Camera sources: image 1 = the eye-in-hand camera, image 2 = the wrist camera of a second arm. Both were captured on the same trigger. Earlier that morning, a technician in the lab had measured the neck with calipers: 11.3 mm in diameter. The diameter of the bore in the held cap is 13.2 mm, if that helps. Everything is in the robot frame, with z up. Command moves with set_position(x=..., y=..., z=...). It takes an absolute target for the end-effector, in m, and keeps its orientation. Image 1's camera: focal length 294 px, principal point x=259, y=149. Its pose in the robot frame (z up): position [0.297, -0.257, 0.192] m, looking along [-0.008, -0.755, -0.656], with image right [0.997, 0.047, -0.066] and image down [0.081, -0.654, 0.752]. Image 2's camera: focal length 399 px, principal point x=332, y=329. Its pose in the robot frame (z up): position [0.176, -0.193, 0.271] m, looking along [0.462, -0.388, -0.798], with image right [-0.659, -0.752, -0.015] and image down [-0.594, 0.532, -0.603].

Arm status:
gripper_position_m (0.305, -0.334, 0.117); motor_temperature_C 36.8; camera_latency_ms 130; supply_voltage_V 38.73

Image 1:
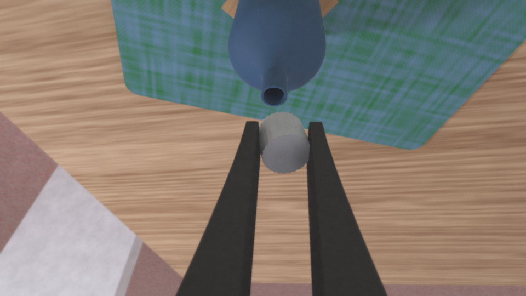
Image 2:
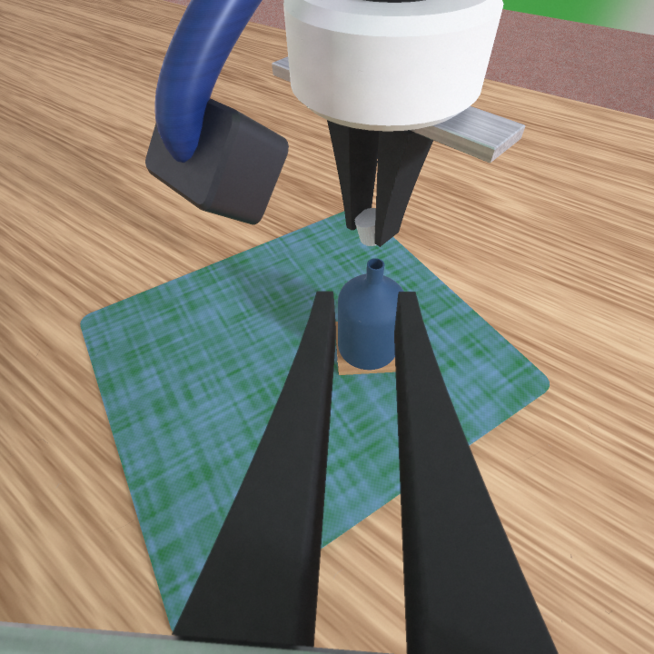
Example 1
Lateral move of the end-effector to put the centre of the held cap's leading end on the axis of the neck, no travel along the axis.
set_position(x=0.302, y=-0.335, z=0.117)
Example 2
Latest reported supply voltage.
38.73 V
